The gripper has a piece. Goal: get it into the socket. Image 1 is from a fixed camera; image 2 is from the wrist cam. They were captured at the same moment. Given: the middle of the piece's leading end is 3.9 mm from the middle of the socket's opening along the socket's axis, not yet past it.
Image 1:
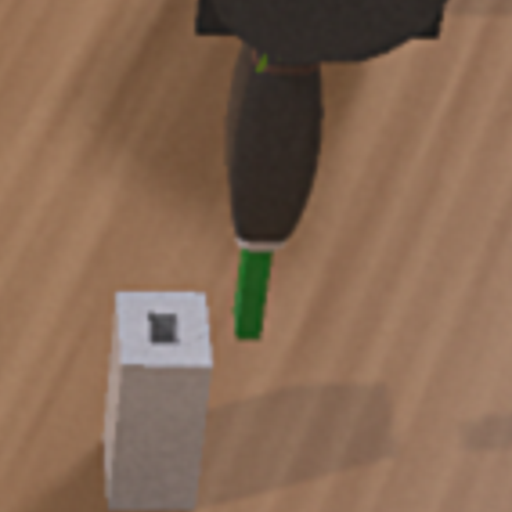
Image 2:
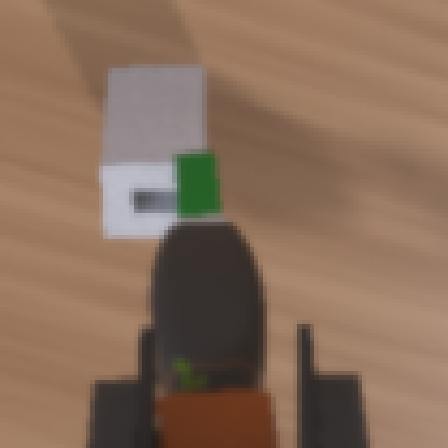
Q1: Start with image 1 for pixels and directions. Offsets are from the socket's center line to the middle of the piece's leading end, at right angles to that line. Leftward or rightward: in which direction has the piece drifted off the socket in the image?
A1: Rightward
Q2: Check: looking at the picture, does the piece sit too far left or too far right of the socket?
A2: Too far right
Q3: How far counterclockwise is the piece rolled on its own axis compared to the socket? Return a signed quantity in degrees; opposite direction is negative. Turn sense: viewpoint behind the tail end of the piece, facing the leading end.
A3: 0
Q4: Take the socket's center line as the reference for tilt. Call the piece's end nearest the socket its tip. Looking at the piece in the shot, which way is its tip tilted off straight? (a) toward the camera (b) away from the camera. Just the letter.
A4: b
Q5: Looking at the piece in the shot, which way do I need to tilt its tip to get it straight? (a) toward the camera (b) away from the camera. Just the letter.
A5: a
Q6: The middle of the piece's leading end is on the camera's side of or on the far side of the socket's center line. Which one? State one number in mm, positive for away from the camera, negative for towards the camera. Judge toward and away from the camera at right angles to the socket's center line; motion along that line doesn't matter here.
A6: -2.8
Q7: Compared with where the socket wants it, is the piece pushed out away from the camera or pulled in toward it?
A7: Pulled in
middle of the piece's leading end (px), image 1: (246, 326)
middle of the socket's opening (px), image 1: (163, 328)
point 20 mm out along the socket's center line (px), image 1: (182, 149)
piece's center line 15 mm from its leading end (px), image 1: (264, 197)
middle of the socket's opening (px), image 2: (154, 201)
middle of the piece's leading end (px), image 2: (195, 162)
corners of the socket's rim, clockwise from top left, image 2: (131, 189), (176, 188), (176, 212), (132, 213)
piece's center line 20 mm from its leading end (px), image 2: (206, 299)
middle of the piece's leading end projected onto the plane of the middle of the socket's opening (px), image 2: (195, 138)
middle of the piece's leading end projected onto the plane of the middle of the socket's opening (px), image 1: (242, 360)
